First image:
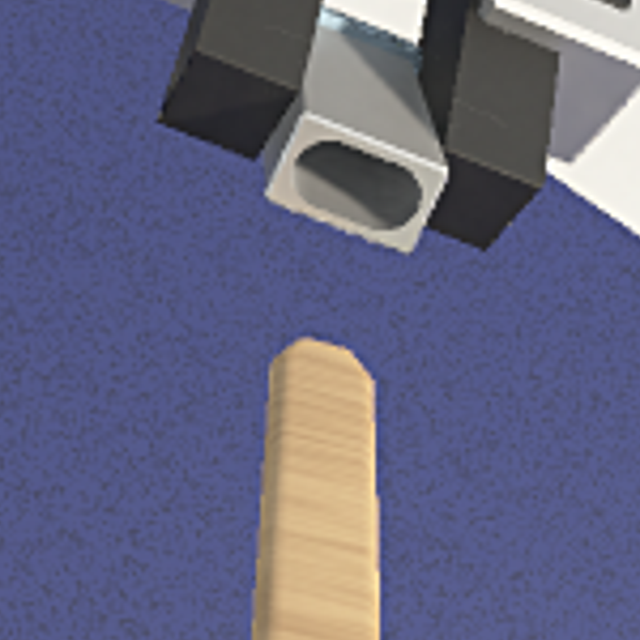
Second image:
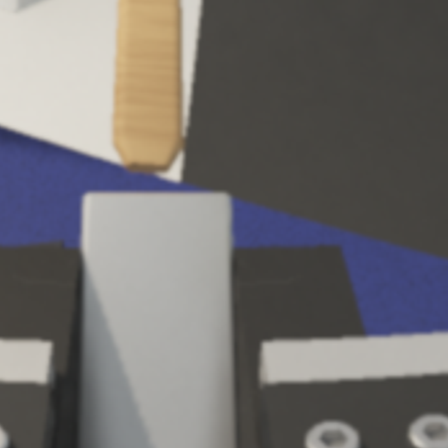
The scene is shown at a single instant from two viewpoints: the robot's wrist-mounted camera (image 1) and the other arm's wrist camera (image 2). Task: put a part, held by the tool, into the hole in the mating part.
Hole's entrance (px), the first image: (357, 186)
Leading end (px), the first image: (322, 353)
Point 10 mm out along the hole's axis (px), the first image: (364, 225)
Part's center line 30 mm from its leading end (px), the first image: (317, 571)
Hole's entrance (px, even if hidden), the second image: (157, 210)
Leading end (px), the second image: (147, 168)
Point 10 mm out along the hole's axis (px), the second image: (157, 134)
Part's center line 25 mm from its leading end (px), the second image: (149, 28)
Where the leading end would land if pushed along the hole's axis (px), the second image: (147, 251)
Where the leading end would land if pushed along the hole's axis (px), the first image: (316, 299)
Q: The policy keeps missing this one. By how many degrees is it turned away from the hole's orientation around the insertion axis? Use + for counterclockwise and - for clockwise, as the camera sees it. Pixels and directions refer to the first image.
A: 7°
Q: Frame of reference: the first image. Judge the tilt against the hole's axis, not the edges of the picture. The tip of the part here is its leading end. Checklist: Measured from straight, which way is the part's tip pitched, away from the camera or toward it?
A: The tip is pitched 7° toward the camera.
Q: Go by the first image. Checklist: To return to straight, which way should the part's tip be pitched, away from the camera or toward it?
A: The tip should be pitched 7° away from the camera.
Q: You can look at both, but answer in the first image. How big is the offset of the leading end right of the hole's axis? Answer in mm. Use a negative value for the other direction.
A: -6
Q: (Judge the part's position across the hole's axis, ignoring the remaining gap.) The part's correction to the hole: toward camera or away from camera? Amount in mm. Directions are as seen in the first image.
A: Toward camera, 12 mm.
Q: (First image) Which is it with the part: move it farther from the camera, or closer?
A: Move it closer to the camera, 12 mm.
